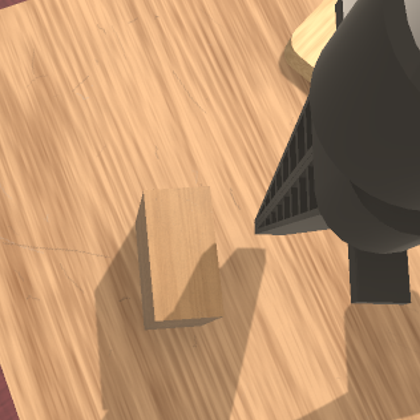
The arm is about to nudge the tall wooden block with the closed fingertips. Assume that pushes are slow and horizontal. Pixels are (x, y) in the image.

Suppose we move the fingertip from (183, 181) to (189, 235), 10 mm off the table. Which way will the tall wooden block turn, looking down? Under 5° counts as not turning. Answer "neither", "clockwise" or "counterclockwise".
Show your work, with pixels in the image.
In the image, it goes mostly down.
The center of mass is at (174, 263). Projected to the push's height, it's at (169, 270).
The push's line passes right of the center of mass.
Pushing down, right of the center of mass, turns it clockwise.
Answer: clockwise
